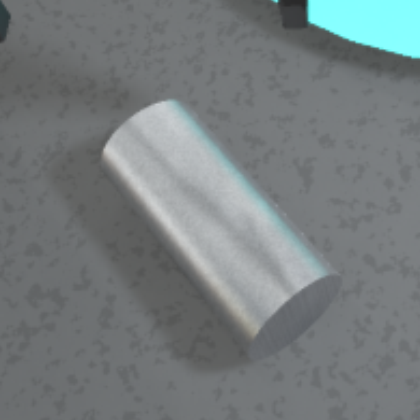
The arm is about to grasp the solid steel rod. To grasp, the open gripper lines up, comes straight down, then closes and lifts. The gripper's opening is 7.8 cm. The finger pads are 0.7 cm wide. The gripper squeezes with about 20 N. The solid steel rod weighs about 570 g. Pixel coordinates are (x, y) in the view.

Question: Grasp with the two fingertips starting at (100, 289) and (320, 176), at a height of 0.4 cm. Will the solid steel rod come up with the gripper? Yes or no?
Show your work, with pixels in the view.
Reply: Way in: clear.
The fingers overlap it by 3.1 cm from their tips.
Width at the pads: 3.6 cm
Once gripped, the pads press on it about 10° from head-on.
Weight: about 570 g
Center of mass: (217, 223), 0.5 cm horizontally from the middle of where it's gripped
The pads can hold that.
Answer: Yes
